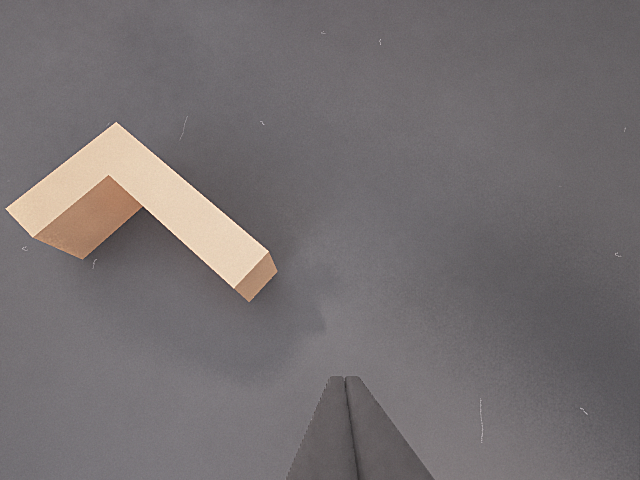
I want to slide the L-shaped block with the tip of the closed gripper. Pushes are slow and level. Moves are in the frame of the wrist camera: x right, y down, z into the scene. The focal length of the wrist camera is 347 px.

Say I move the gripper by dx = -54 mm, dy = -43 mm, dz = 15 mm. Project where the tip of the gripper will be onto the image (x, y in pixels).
[219, 268]

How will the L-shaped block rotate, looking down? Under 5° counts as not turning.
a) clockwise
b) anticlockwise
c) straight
c
